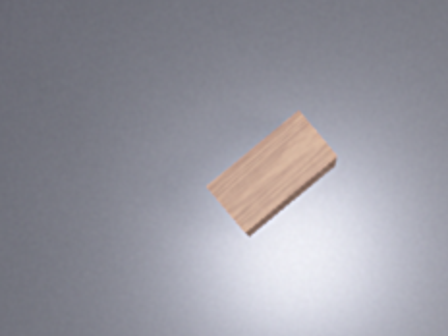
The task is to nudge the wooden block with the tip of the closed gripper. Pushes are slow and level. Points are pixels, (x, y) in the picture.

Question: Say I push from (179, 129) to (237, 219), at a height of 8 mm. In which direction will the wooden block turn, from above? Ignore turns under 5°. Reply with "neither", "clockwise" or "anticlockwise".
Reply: anticlockwise
